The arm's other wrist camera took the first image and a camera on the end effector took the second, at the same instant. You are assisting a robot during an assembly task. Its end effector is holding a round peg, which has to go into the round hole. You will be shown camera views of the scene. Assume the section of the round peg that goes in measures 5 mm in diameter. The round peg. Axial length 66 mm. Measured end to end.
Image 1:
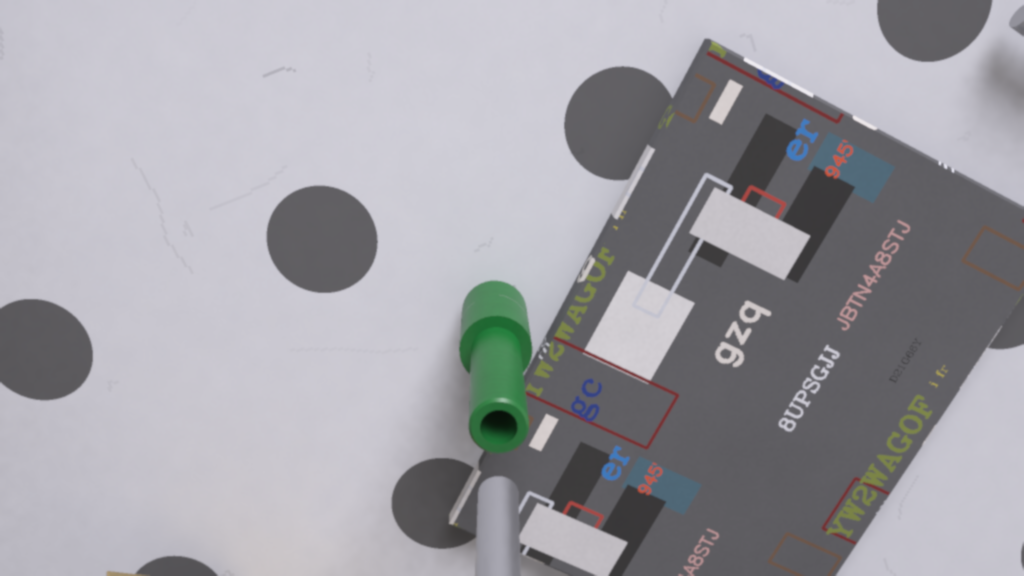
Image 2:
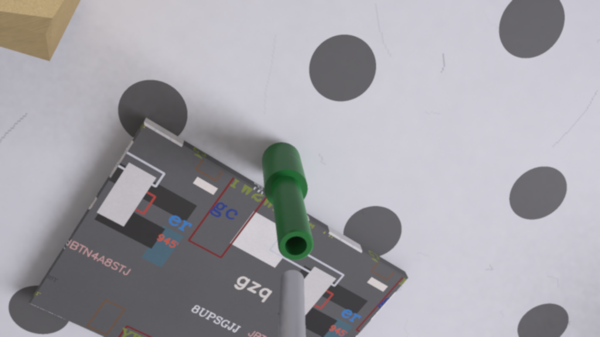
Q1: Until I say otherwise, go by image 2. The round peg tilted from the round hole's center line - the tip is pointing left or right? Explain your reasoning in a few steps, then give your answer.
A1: Tip at [292, 280]
10 mm back along its center line: [292, 308]
If it were straight, that would be at [296, 310]
The difference has a component of 4.3 px left
At about 5.19 px/mm, that's 4.3 / 5.19 = 0.8 mm
Its rear end leans asin(0.8 / 10) = 5° that way, so its tip points right
Answer: Right
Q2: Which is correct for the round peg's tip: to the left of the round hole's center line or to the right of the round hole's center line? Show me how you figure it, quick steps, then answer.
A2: Tip at [292, 280], round hole at [296, 245]
Gap along the axis ≈ 14.6 mm
Pushed straight in, it lands at [286, 243]
Its miss has a component of 8.7 px left
Scale that way ≈ 4.28 px/mm
Offset = 8.7 / 4.28 = 2.0 mm
Answer: Left
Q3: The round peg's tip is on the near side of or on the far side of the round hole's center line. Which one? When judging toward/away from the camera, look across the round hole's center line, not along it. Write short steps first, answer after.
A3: Image 2: tip at [292, 280], round hole at [296, 245]
Image 1: tip at [498, 493], round hole at [498, 427]
Let g be the gap along the axis, d the offset away from image 2's camera, and s the offset to the right in image 2
s ≈ -2.0 mm
In image 2 it looks 6.9 mm out along the axis: 0.53 g + 0.85 d + 0.01 s = 6.9
In image 1 it looks -0.4 mm across the axis (right is positive): 0.97 d - 0.25 s = -0.4
Solving: g = 14.5 mm, d = -0.9 mm
Answer: Near side
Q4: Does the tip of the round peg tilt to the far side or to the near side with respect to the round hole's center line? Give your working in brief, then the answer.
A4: Tip at [292, 280]
10 mm back along its center line: [292, 308]
If it were straight, that would be at [296, 310]
The difference has a component of 1.9 px to the near side
At about 4.21 px/mm, that's 1.9 / 4.21 = 0.5 mm
Its rear end leans asin(0.5 / 10) = 3° that way, so its tip points to the far side
Answer: Far side
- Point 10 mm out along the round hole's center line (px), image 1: [500, 460]
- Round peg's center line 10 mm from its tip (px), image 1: [498, 543]
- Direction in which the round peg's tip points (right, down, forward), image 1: [-0.01, -0.36, 0.93]
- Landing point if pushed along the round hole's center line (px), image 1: [496, 442]
